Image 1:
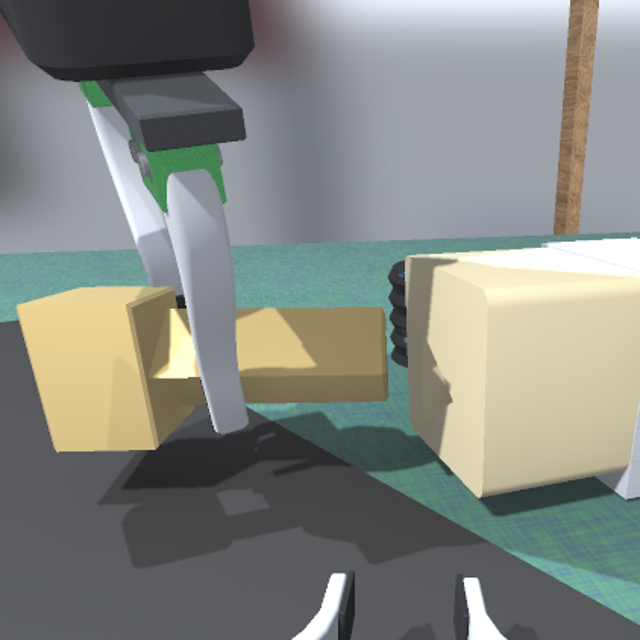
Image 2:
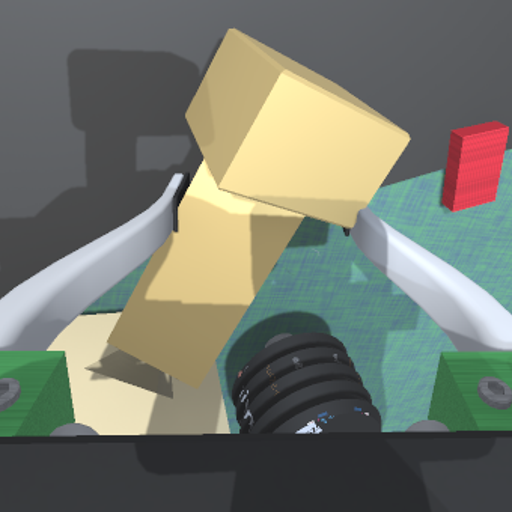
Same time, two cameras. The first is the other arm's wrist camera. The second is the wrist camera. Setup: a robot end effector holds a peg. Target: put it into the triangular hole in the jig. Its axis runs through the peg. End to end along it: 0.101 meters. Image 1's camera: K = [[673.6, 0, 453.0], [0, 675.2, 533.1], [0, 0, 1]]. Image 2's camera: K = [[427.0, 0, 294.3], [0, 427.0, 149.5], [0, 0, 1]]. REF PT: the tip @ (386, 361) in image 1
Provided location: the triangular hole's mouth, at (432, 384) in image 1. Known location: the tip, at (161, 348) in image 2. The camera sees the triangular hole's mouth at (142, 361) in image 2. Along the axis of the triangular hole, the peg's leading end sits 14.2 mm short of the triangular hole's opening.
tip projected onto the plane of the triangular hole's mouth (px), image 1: (427, 356)

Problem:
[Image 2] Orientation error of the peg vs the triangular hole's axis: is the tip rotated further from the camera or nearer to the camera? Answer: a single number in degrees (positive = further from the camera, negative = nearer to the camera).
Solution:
-3

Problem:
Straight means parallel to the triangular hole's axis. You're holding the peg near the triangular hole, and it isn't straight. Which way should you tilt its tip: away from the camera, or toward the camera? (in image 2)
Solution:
away
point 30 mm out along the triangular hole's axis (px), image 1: (344, 394)
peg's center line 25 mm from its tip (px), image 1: (309, 362)
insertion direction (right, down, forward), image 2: [-0.22, 0.91, 0.36]

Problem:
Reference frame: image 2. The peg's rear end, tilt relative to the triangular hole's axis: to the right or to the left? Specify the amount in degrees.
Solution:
18° right

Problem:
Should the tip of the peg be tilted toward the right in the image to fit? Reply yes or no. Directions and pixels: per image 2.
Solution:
yes
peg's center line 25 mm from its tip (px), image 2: (194, 290)
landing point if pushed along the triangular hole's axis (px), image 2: (156, 379)
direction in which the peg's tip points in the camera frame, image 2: [-0.49, 0.84, 0.23]
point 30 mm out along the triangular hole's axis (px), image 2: (150, 295)

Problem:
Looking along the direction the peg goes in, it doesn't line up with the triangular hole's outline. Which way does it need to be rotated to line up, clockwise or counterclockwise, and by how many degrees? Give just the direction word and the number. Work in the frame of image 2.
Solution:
clockwise 4

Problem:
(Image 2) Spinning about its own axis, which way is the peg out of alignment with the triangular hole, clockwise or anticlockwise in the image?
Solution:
It's out anticlockwise.

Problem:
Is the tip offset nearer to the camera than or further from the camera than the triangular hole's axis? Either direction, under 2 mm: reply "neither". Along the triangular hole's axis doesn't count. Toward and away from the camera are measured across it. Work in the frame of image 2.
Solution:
nearer

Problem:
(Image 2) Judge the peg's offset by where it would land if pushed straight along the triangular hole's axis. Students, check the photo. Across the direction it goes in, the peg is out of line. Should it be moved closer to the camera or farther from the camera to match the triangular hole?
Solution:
Farther

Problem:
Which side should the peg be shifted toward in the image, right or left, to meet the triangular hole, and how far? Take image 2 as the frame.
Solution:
Left, 5.6 mm

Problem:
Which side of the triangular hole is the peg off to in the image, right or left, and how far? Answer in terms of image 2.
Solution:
Right, 5.6 mm

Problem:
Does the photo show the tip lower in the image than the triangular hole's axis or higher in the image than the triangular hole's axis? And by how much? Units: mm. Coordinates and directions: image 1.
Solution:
8.9 mm higher

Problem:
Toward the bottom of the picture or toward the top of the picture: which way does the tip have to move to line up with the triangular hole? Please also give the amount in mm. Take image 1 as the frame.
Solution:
8.9 mm down
